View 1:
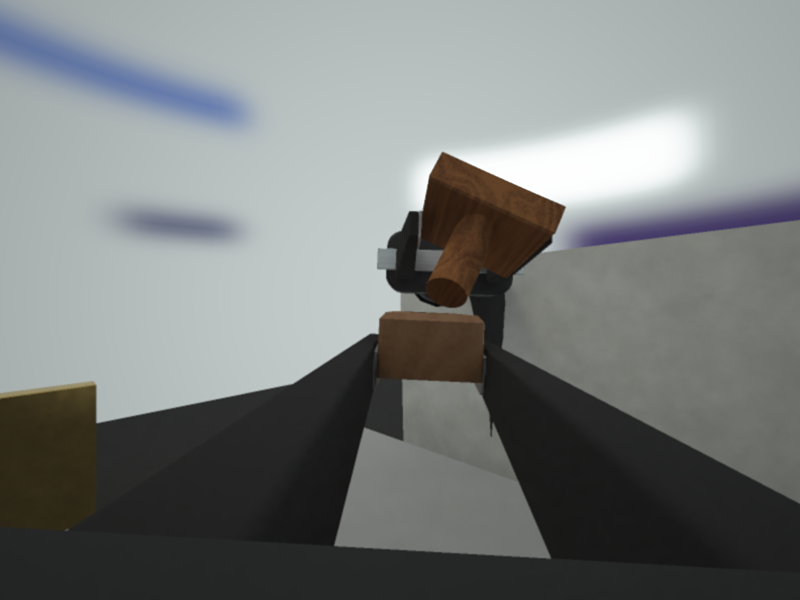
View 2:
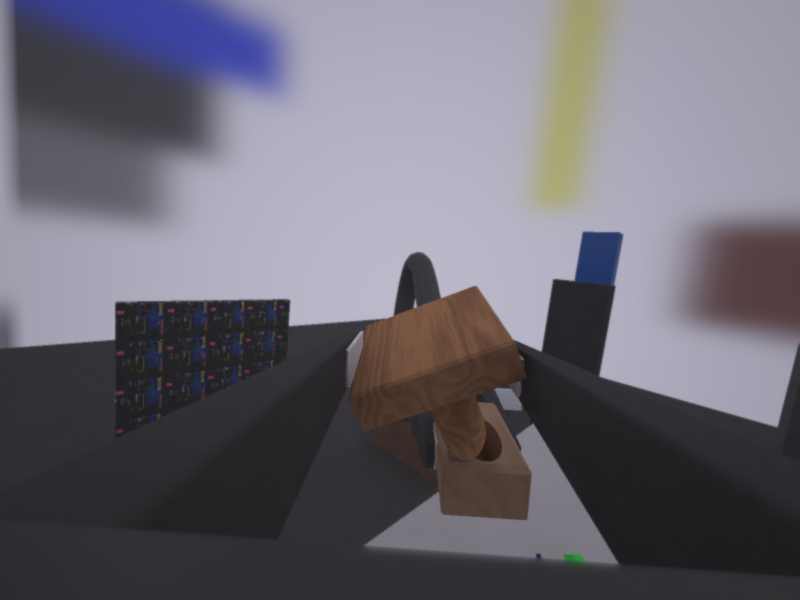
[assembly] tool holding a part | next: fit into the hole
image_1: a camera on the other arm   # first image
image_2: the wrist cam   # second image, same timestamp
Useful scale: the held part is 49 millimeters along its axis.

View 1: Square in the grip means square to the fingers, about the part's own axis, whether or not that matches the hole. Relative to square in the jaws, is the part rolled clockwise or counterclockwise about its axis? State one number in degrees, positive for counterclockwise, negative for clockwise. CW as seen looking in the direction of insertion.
+3
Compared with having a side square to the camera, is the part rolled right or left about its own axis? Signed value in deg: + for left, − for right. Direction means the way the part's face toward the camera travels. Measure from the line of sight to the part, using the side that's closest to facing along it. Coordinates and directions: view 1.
-2
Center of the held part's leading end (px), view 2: (461, 423)
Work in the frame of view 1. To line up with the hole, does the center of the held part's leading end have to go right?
No
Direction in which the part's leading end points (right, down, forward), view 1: [-0.44, 0.86, -0.25]
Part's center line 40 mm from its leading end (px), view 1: (478, 225)
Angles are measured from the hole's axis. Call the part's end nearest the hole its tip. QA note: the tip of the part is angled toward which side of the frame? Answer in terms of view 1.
Left
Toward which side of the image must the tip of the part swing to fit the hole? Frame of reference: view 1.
Right
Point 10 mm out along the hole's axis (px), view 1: (427, 290)
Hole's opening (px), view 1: (426, 312)
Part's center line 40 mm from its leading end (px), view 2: (430, 349)
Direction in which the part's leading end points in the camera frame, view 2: [0.37, 0.87, 0.32]
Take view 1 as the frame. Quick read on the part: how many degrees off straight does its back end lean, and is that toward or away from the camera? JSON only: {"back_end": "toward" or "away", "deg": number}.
{"back_end": "away", "deg": 16}
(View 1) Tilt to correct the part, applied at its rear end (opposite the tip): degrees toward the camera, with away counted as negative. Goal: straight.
16°
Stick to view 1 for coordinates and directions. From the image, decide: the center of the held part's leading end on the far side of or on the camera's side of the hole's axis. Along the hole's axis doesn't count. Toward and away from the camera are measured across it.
Far side
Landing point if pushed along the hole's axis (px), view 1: (444, 313)
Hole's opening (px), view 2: (477, 435)
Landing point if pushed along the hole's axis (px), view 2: (460, 441)
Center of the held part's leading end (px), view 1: (445, 294)
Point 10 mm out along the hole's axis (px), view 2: (479, 414)
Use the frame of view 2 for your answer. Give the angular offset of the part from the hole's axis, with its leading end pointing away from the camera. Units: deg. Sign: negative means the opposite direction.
+19
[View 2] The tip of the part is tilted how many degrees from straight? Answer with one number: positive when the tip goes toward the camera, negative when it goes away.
-19°
